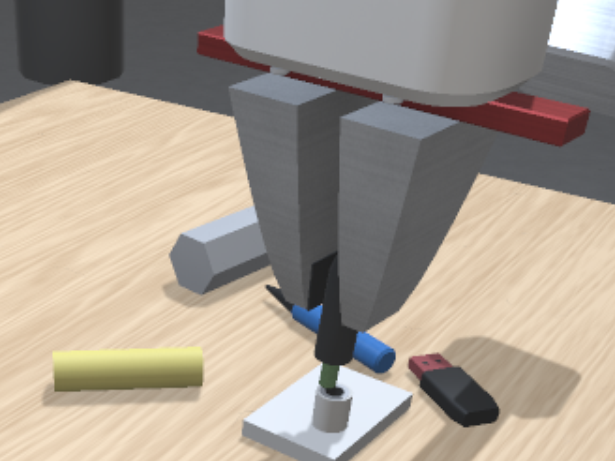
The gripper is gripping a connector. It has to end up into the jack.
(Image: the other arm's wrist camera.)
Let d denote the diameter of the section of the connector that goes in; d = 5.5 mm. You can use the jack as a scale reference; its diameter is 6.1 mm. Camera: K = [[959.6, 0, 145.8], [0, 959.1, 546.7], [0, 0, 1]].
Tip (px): (327, 385)
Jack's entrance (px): (334, 391)
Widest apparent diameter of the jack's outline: 20 px
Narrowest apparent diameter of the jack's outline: 10 px
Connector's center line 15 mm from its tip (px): (335, 344)
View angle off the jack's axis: 59 deg
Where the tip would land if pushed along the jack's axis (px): (326, 386)
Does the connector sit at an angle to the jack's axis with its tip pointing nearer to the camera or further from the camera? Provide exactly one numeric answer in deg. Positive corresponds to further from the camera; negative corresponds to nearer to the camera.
1
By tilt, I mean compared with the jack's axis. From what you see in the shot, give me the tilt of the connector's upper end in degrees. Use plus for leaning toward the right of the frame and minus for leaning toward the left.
2°
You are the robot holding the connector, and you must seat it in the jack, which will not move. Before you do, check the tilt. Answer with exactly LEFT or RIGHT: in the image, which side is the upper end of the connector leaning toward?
RIGHT
